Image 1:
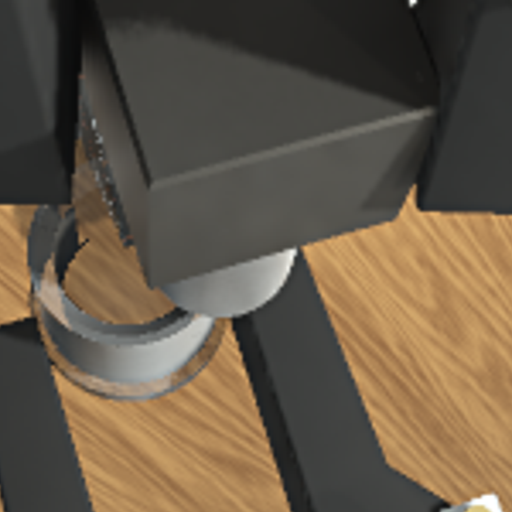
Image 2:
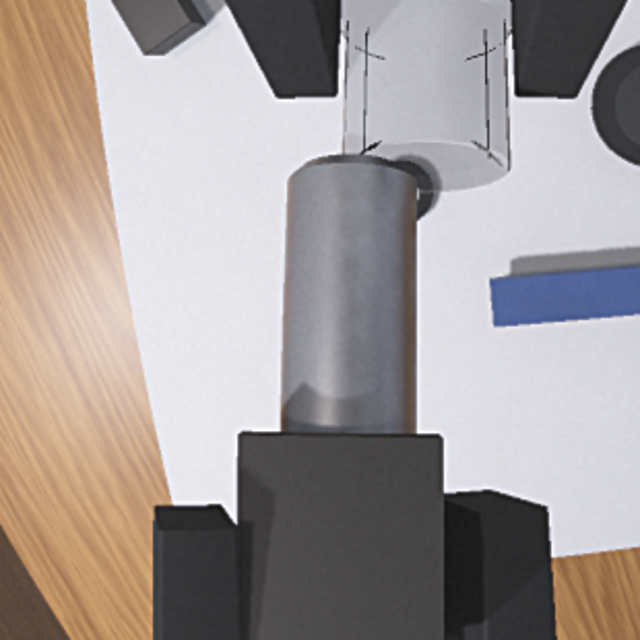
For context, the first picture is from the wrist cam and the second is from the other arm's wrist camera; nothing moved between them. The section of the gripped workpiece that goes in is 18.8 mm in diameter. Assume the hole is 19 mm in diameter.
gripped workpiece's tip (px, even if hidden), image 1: [217, 248]
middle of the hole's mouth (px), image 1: [127, 247]
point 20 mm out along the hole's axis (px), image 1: [124, 196]
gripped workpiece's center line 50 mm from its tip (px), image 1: [241, 92]
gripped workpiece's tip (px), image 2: [352, 170]
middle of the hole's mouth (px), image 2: [426, 168]
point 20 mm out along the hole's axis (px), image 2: [426, 300]
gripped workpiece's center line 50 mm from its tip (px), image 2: [347, 522]
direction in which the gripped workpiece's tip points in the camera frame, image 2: [0.00, -0.97, 0.26]
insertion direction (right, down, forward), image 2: [0.00, -0.97, 0.26]
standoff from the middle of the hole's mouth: 1.5 mm
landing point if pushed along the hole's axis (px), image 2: [353, 160]
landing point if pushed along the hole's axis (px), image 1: [217, 252]
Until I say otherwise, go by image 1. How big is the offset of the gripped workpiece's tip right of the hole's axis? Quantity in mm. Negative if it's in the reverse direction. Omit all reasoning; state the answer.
11.3
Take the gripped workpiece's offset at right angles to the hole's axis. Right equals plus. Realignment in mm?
-11.3 mm
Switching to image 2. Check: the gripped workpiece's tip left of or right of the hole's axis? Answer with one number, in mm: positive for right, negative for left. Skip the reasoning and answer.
-10.8
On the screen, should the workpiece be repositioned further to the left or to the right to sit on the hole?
It should be repositioned further to the right.
